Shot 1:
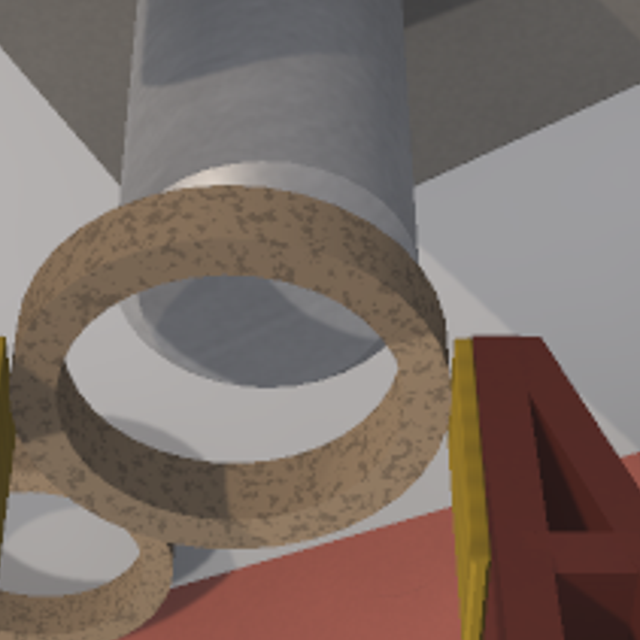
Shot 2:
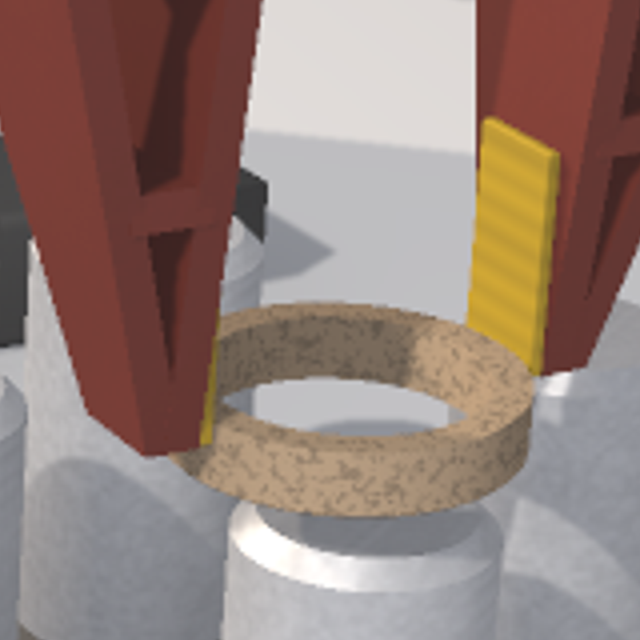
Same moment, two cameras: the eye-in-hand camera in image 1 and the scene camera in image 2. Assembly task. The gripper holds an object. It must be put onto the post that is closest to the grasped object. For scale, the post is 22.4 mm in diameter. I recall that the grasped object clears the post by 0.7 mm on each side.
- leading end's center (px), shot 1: (232,346)
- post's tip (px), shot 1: (266,298)
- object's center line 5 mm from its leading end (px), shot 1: (230,398)
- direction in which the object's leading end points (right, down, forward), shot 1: [0.00, -0.66, 0.75]
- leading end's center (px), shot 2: (342,438)
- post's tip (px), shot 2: (368,507)
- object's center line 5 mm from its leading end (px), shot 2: (346,380)
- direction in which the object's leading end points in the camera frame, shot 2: [-0.09, 0.95, 0.29]
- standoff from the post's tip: 6 mm
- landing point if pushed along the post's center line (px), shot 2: (337,507)
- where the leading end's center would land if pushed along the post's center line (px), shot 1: (234,287)

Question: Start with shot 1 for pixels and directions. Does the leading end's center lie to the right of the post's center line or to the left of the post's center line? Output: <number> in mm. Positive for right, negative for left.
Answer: -2

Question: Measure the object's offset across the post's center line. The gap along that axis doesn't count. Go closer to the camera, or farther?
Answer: Farther.

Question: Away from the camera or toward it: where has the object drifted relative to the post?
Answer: Toward it
